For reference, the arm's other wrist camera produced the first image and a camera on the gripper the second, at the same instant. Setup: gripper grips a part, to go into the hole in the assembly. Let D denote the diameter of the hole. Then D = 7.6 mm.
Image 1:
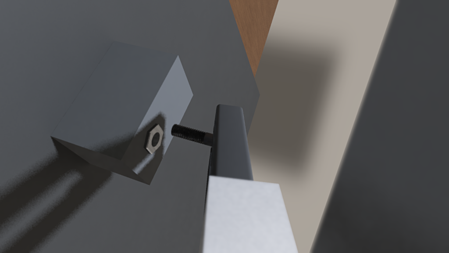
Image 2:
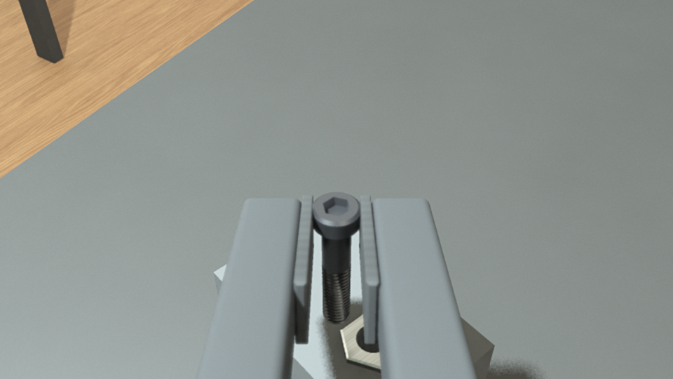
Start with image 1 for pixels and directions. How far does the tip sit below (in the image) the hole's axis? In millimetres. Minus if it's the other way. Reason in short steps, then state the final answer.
Tip at (173, 129), hole at (155, 139)
Gap along the axis ≈ 9.3 mm
Pushed straight in, it lands at (156, 124)
Its miss has a component of 14.6 px up in the image
Scale that way ≈ 2.07 px/mm
Offset = 14.6 / 2.07 = 7.1 mm
Answer: -7.1

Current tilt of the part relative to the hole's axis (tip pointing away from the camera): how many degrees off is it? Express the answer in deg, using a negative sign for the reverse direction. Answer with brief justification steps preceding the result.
If it were straight, the part would be seen about 66° from end-on
It's seen about 68° from end-on
Its back end leans 68 - 66 = 2° away from the camera, so its tip points towards the camera
Answer: -2

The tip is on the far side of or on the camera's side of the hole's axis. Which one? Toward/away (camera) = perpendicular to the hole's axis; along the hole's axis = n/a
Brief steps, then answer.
Image 1: tip at (173, 129), hole at (155, 139)
Image 2: tip at (336, 314), hole at (372, 338)
Let g be the gap along the axis, d the offset away from image 1's camera, and s the offset downward in image 1
s ≈ -7.0 mm
In image 1 it looks 6.4 mm out along the axis: 0.89 g + 0.45 d + 0.01 s = 6.4
In image 2 it looks 4.5 mm out along the axis: 0.56 g + 0.75 d - 0.35 s = 4.5
Solving: g = 9.5 mm, d = -4.3 mm
Answer: Camera's side
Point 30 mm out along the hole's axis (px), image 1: (211, 157)
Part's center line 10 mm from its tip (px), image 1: (193, 135)
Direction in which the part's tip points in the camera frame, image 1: [-0.94, -0.25, 0.22]
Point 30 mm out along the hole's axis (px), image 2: (378, 250)
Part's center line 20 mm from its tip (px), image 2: (336, 249)
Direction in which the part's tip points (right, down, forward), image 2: [0.00, 0.74, 0.67]
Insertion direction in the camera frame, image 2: [0.00, 0.71, 0.70]
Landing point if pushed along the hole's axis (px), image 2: (336, 338)

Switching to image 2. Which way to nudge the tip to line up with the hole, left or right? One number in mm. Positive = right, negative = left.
8.1

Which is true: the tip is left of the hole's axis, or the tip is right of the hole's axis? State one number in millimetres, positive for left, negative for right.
8.1
